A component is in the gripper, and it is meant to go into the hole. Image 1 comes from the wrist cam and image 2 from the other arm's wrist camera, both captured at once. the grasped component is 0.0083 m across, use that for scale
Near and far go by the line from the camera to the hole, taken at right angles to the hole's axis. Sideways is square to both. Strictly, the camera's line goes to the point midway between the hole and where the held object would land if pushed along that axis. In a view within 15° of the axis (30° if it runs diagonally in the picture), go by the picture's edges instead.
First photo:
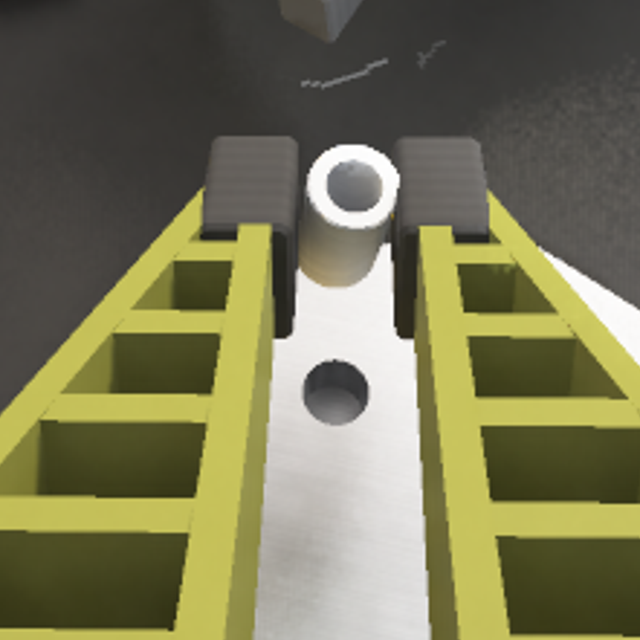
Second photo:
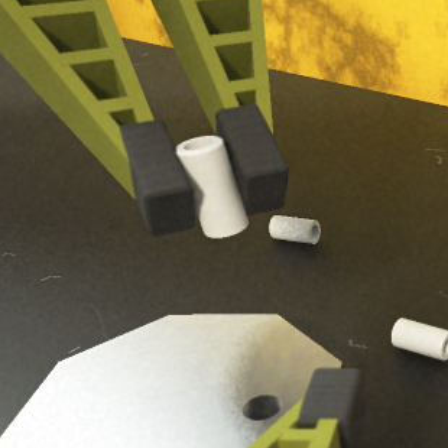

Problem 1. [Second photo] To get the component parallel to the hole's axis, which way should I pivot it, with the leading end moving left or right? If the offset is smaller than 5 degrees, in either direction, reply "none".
none
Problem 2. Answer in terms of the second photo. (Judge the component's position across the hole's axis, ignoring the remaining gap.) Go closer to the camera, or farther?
Farther.
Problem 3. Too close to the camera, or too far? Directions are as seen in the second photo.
Too close.
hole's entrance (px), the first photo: (335, 392)
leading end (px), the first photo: (335, 249)
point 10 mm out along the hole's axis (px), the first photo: (339, 369)
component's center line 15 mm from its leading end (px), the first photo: (353, 189)
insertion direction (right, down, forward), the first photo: [-0.04, 0.45, 0.89]
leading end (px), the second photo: (226, 226)
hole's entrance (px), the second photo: (262, 407)
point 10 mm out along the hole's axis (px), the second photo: (252, 372)
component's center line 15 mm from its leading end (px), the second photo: (200, 149)
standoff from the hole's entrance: 44.6 mm
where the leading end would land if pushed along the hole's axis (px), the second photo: (273, 407)
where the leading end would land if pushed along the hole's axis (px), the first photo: (319, 380)
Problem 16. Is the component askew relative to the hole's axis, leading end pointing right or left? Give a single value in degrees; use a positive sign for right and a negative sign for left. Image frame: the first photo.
-4
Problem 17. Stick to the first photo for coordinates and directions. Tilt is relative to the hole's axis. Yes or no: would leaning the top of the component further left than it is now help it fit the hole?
yes
